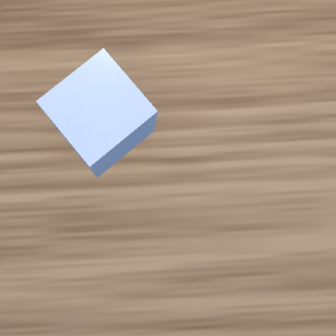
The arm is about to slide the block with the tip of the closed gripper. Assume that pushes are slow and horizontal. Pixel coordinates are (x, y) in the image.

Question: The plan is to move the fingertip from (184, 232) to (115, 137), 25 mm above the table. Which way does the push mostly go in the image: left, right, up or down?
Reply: up

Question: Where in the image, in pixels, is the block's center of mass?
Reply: (100, 117)

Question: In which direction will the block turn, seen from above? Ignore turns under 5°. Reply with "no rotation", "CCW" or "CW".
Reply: no rotation
